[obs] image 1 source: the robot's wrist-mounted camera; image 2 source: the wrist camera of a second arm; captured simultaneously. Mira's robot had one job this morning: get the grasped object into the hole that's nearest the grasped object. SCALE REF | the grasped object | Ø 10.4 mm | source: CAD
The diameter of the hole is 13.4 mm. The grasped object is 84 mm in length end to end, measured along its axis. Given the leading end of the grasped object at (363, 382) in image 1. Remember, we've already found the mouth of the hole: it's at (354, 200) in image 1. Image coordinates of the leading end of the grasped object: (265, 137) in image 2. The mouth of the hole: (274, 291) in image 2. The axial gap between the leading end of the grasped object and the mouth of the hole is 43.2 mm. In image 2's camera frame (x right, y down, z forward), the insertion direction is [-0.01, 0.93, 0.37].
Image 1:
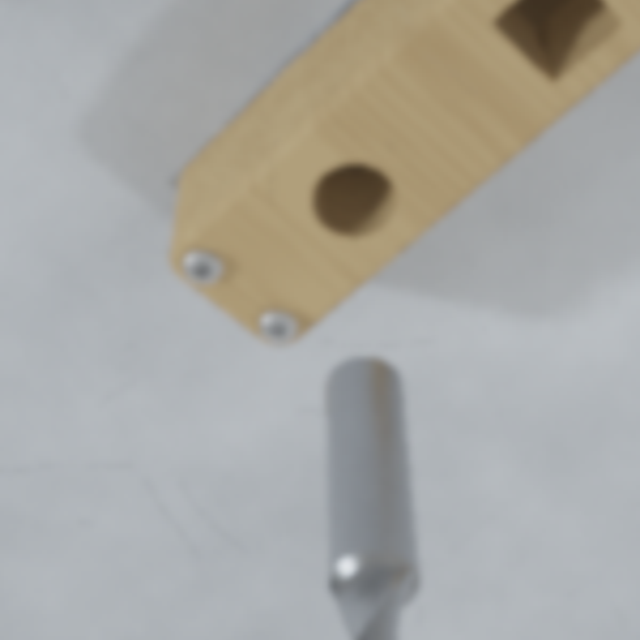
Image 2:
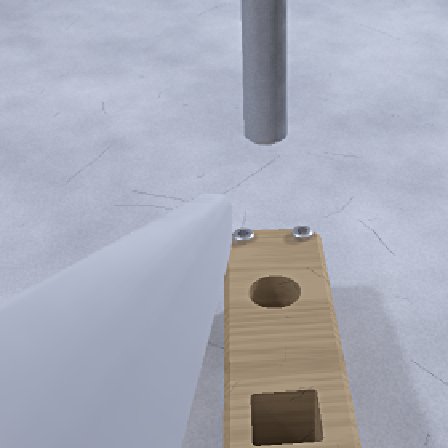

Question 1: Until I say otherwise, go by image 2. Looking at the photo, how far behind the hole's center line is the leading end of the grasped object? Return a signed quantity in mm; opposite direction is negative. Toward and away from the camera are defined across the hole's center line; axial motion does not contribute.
1.5
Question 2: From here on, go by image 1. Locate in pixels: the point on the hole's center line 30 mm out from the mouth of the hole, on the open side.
(360, 311)
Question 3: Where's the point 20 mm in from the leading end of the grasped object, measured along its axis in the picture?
(369, 484)
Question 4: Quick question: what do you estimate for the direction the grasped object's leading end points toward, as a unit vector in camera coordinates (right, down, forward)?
[-0.04, -0.59, 0.80]
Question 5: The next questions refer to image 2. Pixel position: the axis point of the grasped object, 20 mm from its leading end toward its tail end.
(264, 58)
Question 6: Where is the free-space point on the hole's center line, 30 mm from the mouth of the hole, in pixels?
(273, 188)
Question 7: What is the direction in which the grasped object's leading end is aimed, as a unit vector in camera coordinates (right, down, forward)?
[-0.01, 0.93, 0.37]
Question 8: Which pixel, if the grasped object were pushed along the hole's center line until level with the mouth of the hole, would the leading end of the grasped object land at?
(267, 288)
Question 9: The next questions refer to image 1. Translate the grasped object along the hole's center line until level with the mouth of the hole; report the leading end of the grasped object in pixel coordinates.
(354, 213)
